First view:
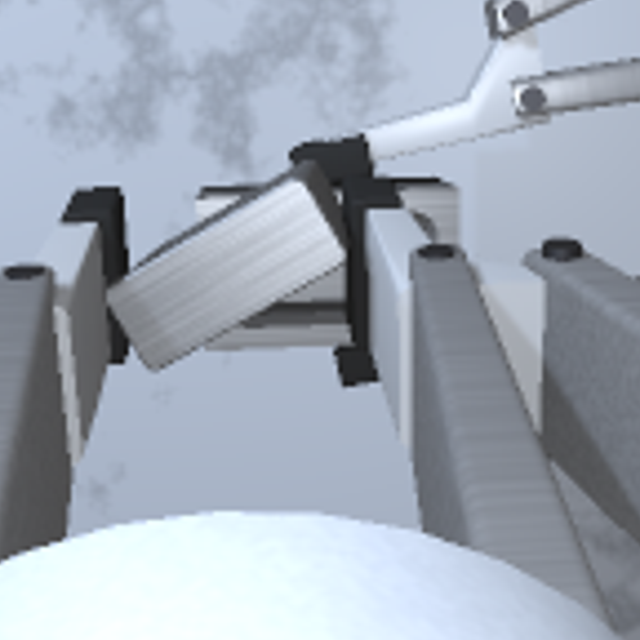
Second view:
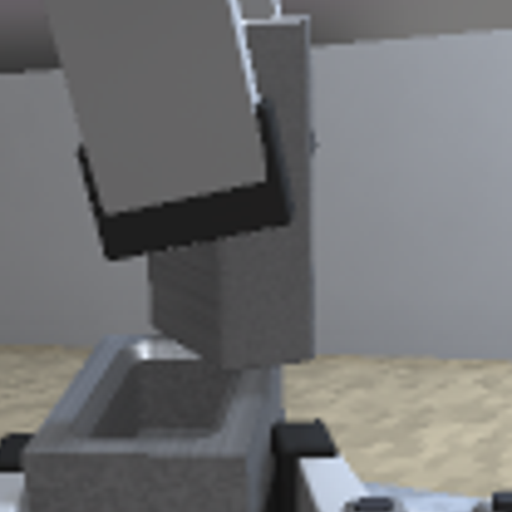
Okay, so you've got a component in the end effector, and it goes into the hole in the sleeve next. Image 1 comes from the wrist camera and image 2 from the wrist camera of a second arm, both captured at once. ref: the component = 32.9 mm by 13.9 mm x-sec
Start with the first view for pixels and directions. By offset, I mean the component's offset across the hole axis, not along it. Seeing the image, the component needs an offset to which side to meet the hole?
The right
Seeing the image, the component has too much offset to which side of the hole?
The left
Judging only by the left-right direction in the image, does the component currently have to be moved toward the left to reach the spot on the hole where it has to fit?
No
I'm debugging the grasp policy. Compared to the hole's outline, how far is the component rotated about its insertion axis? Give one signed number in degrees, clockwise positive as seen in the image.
-28°
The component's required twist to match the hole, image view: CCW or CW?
CW
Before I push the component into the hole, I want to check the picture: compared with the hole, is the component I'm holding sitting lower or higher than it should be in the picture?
higher
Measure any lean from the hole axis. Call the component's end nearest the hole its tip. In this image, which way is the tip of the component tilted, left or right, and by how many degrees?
Right, 5 degrees
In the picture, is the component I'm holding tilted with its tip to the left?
No
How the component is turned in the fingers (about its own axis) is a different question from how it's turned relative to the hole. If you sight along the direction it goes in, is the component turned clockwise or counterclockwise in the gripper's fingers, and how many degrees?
Counterclockwise, 28 degrees
